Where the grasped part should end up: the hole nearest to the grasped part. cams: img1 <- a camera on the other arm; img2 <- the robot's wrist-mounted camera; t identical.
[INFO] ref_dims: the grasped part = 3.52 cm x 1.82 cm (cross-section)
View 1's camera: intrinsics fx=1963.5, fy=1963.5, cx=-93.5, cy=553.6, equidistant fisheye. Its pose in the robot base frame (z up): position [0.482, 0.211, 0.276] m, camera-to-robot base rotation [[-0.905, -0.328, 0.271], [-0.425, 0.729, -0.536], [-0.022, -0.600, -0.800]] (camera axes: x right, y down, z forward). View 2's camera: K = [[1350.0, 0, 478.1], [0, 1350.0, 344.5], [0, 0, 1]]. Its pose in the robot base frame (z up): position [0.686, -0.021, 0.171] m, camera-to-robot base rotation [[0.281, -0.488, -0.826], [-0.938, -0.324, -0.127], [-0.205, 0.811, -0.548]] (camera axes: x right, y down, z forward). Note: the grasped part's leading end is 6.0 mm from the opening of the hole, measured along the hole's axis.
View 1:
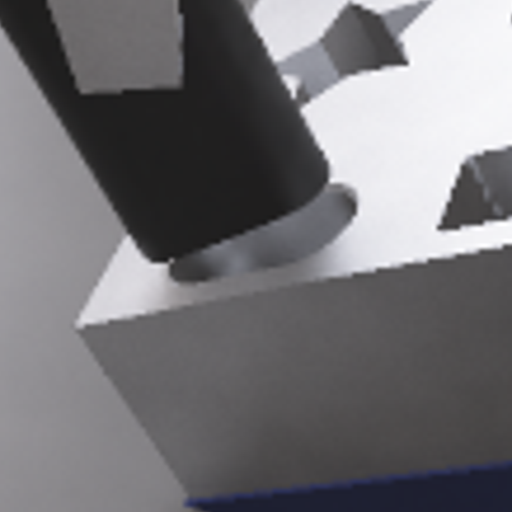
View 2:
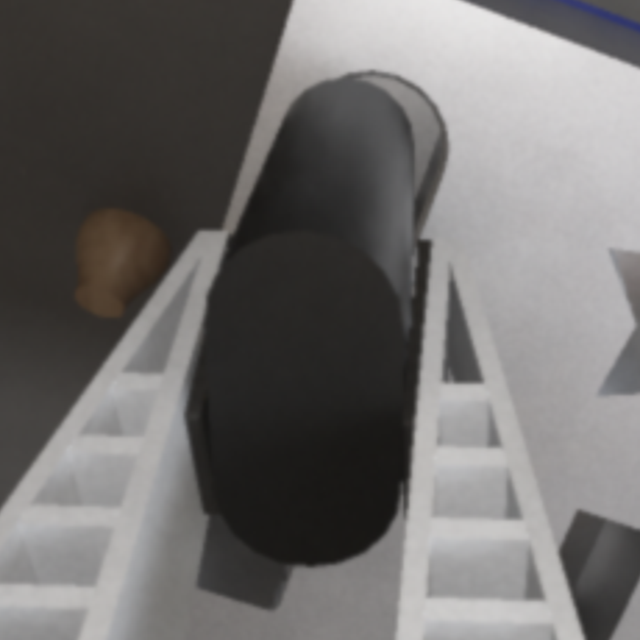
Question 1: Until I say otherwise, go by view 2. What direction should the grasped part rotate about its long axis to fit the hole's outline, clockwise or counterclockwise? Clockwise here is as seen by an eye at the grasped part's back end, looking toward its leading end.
Clockwise
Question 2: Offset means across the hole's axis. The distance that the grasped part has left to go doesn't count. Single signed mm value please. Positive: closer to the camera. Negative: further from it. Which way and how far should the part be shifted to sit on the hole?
-1.1
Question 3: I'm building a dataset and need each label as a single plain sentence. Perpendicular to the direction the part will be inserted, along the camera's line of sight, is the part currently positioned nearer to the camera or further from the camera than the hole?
It is positioned nearer to the camera.
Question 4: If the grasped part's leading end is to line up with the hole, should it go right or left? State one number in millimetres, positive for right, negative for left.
+0.7
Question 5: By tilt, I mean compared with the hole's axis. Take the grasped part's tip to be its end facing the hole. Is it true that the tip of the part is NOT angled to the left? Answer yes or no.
no
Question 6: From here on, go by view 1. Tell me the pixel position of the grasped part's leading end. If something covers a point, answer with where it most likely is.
[234, 209]
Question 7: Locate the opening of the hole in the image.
[258, 233]
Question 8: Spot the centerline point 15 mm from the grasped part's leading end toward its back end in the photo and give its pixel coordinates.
[192, 136]
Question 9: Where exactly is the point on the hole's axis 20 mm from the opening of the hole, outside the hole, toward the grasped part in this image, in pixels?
[200, 139]
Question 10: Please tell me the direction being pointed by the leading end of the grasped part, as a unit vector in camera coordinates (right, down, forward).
[0.52, 0.71, 0.48]
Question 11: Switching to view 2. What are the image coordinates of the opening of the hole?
[354, 201]
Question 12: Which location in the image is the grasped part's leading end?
[347, 204]
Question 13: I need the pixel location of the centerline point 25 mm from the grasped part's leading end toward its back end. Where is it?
[334, 267]
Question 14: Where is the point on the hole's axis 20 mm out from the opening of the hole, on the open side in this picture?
[340, 244]
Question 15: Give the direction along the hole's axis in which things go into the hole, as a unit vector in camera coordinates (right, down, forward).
[0.00, -0.38, 0.93]
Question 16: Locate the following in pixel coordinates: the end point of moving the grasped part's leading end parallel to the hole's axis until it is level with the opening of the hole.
[351, 193]
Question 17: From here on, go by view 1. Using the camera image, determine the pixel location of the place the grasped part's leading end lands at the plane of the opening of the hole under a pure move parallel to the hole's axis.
[251, 237]
